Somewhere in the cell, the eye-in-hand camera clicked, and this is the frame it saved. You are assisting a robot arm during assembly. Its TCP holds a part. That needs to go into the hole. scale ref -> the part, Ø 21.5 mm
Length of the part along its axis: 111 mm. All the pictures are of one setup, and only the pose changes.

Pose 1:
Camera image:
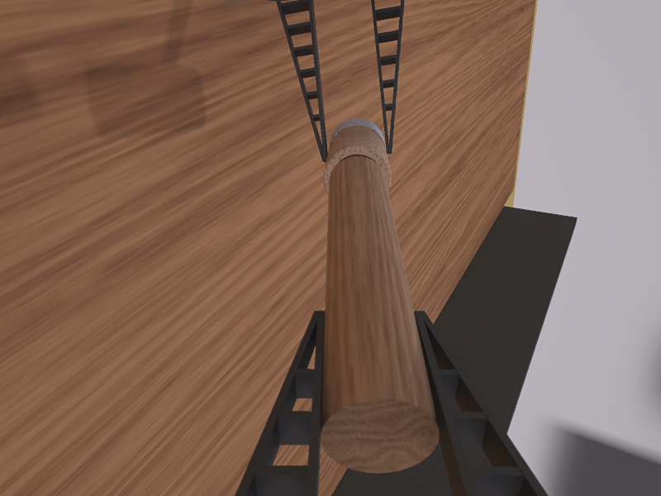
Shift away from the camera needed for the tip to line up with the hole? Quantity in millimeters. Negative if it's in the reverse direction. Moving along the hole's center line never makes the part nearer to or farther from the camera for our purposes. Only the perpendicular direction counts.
6.4
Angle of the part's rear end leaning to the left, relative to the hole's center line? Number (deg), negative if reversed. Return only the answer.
-2
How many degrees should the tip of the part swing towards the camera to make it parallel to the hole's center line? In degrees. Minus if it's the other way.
-5
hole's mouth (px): (357, 179)

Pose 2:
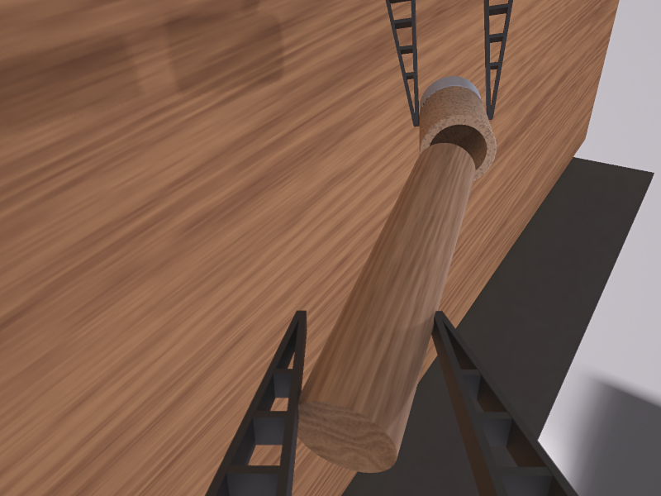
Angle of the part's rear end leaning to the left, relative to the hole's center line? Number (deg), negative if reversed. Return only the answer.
12
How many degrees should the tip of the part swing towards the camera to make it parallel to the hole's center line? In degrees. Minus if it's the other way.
0
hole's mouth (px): (457, 152)

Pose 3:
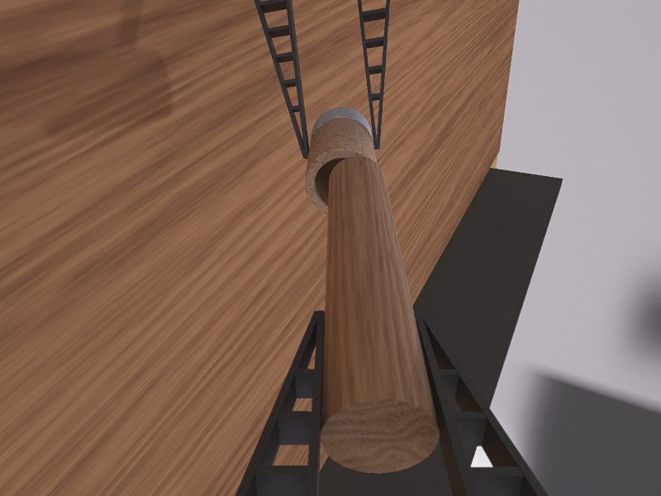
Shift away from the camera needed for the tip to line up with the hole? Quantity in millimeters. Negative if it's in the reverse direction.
1.5
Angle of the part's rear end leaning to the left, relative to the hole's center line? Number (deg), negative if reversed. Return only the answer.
0
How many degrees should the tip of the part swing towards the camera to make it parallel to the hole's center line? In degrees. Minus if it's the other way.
0
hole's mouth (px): (342, 184)

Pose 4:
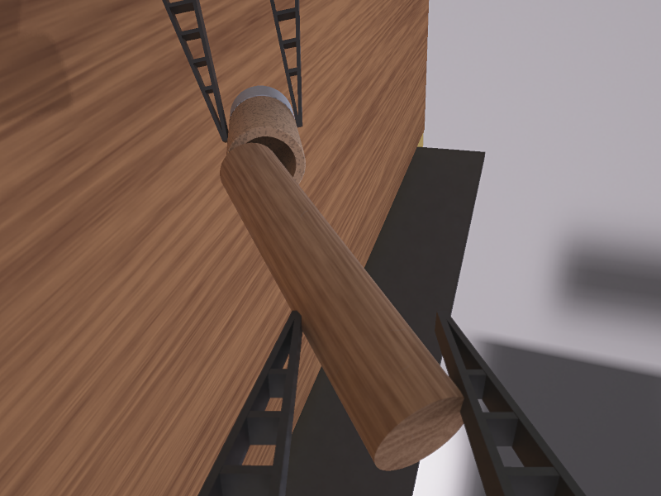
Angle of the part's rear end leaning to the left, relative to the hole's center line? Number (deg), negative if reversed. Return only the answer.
-17
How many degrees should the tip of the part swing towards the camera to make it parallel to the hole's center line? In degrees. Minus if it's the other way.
-5
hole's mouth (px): (266, 165)

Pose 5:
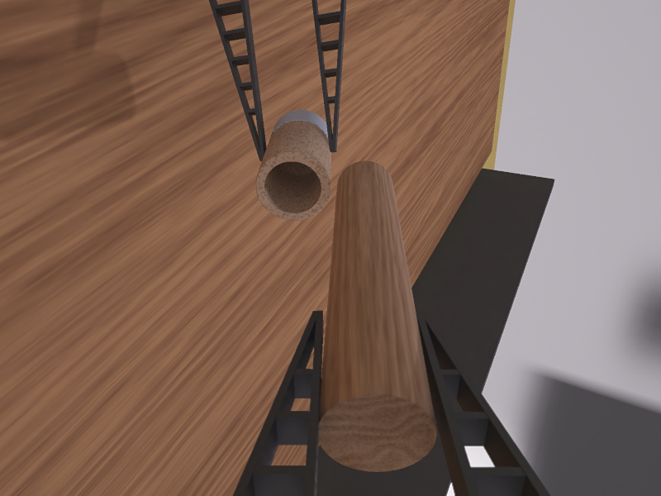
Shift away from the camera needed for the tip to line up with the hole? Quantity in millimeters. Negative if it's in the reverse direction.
2.1
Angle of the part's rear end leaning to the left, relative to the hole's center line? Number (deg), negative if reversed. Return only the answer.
2
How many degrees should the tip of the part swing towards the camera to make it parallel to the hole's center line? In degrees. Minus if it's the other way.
1
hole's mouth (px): (292, 188)

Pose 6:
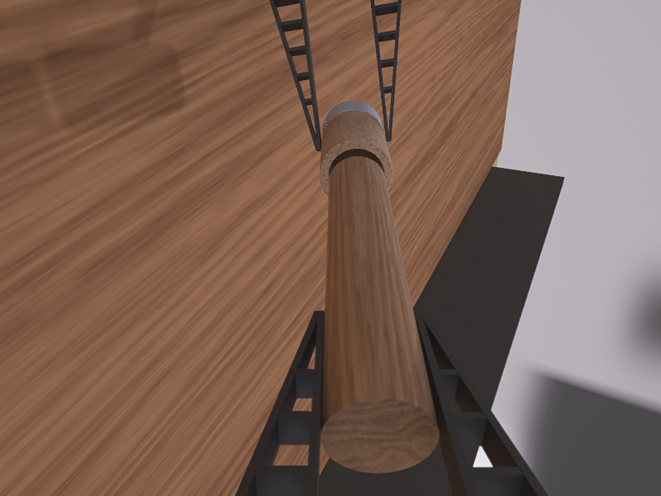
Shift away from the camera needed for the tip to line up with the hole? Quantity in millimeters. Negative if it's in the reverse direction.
0.0
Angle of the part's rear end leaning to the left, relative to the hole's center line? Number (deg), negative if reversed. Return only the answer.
0
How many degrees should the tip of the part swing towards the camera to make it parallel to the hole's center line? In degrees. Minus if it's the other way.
0
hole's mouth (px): (356, 175)

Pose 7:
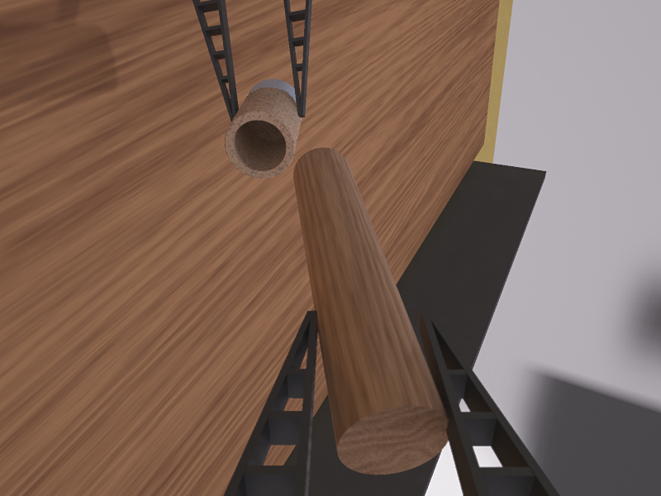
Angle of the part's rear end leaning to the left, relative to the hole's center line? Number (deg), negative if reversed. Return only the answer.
-9
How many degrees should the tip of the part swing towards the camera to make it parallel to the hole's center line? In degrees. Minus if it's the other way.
-1
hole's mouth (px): (259, 146)

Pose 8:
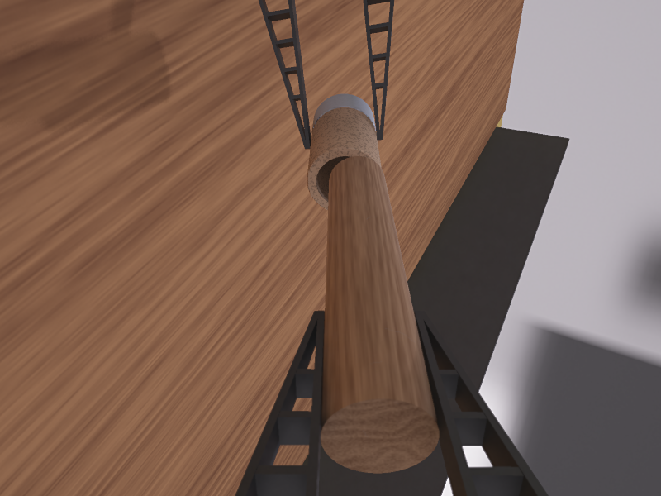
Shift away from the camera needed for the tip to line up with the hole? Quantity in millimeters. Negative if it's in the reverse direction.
0.2
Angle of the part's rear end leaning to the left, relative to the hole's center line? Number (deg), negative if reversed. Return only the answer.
-1
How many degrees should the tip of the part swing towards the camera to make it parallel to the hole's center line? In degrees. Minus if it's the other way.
6
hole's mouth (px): (344, 182)
